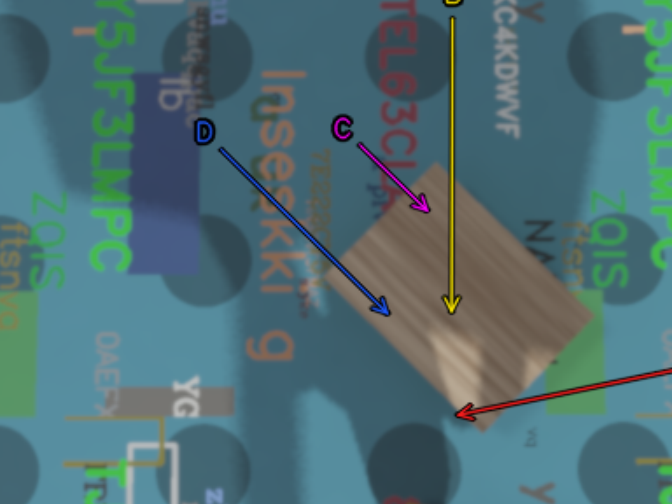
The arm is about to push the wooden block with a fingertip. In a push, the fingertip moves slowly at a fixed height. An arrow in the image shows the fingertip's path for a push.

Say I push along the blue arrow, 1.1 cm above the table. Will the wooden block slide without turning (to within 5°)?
No.
